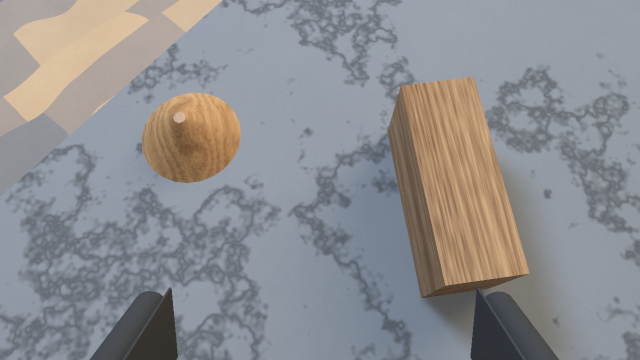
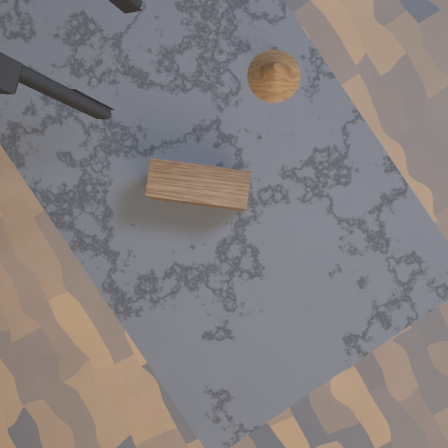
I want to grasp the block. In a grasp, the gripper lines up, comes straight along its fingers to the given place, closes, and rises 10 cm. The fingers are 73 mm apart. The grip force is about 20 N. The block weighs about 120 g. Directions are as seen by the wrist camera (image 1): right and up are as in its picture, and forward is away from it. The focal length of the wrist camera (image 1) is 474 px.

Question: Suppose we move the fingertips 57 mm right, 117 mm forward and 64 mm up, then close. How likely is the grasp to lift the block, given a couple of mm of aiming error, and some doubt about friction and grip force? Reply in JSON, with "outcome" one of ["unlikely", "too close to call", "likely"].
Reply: {"outcome": "likely"}

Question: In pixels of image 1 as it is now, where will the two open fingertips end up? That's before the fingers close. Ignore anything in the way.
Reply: (364, 121) and (513, 121)
